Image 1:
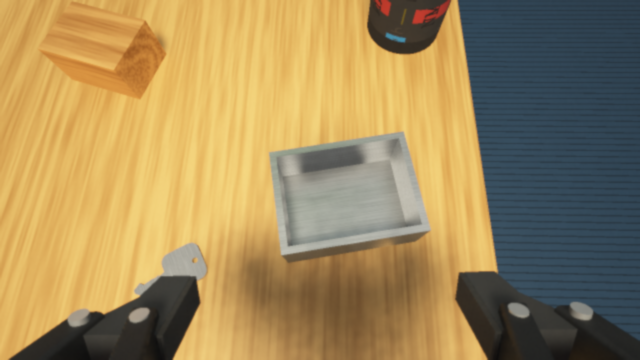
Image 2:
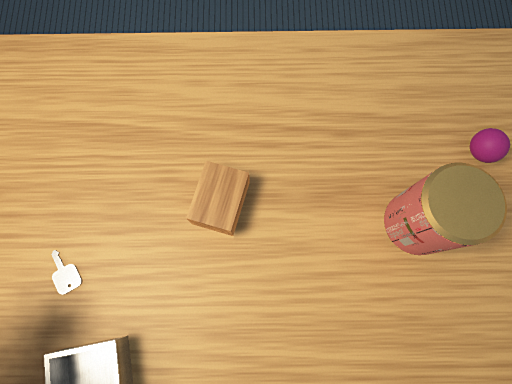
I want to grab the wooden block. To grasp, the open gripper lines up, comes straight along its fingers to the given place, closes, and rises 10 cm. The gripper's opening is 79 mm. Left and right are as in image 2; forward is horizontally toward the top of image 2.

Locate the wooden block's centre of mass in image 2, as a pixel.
[219, 199]
